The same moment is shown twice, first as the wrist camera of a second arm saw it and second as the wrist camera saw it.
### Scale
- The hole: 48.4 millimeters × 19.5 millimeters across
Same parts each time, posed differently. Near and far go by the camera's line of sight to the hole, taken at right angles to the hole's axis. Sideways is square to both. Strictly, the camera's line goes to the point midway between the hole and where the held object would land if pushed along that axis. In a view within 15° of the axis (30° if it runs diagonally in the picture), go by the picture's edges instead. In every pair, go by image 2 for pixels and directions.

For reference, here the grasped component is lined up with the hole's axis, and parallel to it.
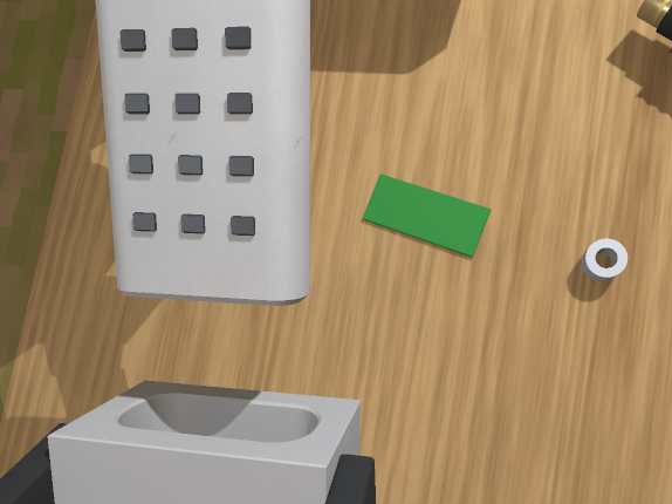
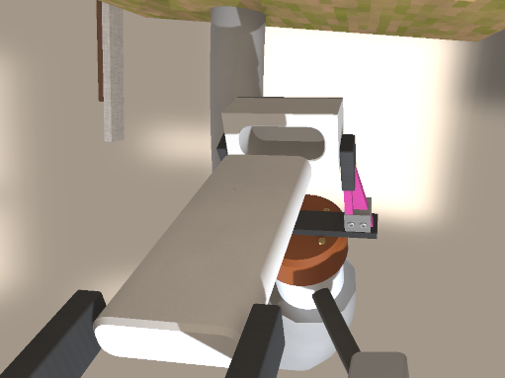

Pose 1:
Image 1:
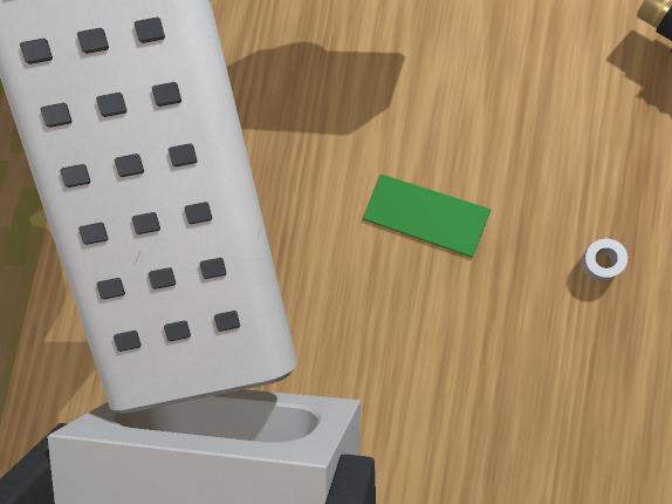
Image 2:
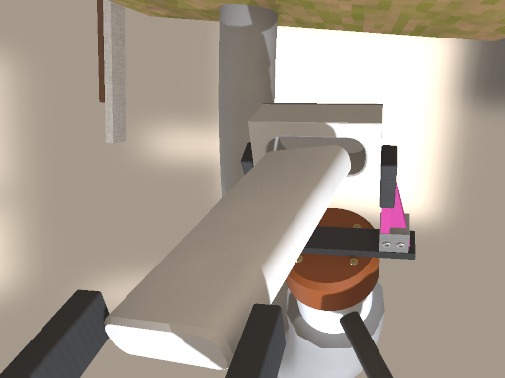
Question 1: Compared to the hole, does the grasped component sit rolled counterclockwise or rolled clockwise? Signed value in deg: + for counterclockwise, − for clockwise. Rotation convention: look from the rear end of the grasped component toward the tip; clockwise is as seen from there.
13
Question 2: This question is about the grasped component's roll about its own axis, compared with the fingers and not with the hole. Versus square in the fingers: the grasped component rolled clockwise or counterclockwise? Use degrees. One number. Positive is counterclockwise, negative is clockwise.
13
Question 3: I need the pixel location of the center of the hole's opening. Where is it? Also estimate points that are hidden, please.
(315, 156)
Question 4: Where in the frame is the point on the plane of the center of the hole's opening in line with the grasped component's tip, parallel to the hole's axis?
(309, 155)

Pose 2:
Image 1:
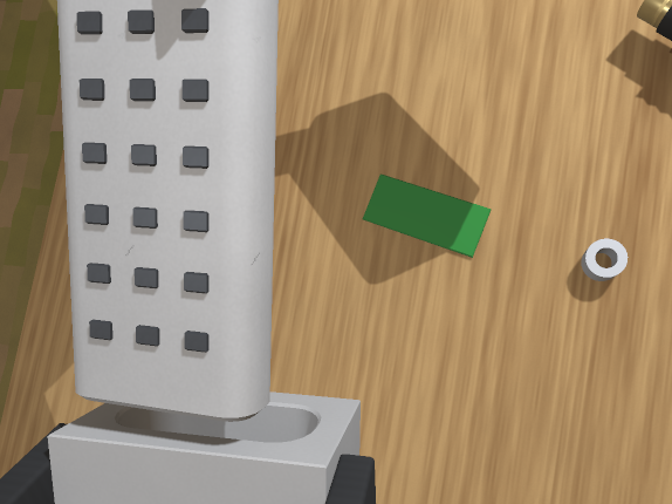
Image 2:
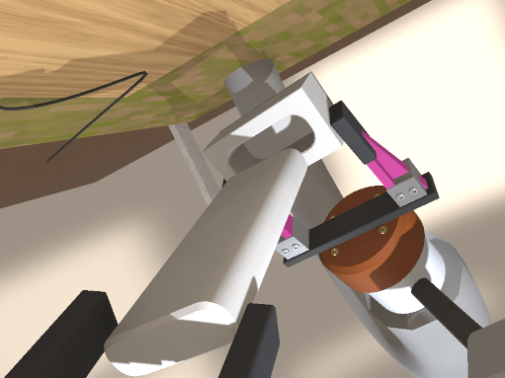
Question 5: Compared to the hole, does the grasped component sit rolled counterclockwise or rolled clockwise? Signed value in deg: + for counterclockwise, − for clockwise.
-3
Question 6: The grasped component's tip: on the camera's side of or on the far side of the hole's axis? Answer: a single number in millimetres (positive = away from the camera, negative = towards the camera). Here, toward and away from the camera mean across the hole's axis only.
9.7
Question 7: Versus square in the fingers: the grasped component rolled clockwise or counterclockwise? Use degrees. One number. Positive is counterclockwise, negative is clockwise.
29
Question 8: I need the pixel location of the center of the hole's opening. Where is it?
(269, 149)
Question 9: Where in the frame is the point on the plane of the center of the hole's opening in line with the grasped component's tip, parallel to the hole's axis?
(270, 168)
